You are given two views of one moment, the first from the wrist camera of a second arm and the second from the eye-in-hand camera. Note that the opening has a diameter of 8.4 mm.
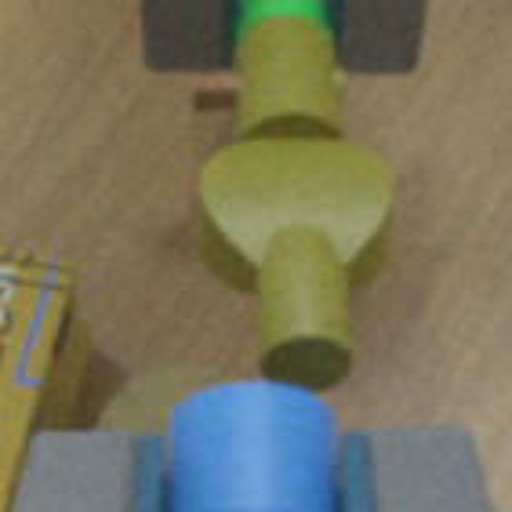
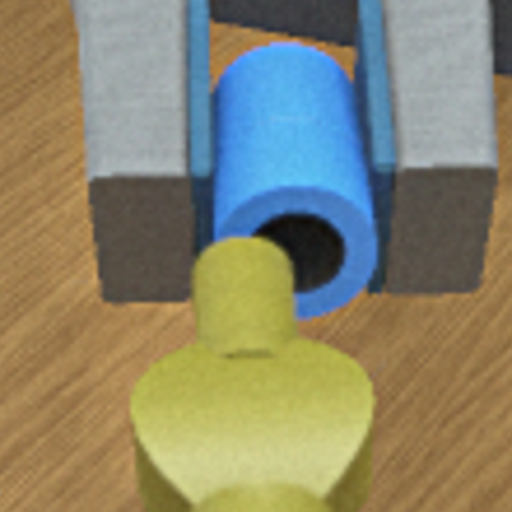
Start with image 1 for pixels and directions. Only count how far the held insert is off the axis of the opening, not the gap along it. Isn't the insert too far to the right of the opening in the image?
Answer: Yes

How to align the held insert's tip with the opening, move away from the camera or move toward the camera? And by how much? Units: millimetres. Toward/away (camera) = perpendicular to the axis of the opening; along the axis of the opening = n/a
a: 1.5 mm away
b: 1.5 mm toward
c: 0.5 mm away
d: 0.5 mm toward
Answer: a

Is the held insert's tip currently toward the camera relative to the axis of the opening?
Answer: yes

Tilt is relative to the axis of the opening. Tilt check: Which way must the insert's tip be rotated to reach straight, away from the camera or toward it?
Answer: The tip must be rotated 9.5° away from the camera.

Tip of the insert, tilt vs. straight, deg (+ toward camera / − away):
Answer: 9.5°
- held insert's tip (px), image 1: (306, 365)
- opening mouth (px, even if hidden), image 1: (252, 425)
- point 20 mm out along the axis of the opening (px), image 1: (250, 223)
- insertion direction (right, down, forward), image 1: [0.02, 0.72, -0.70]
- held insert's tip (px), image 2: (242, 270)
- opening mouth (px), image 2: (295, 253)
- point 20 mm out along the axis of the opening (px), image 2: (308, 408)
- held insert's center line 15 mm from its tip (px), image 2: (251, 412)
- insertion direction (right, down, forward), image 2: [-0.02, -0.49, 0.87]
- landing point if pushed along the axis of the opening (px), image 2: (240, 238)
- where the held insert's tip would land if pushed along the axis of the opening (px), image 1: (308, 414)
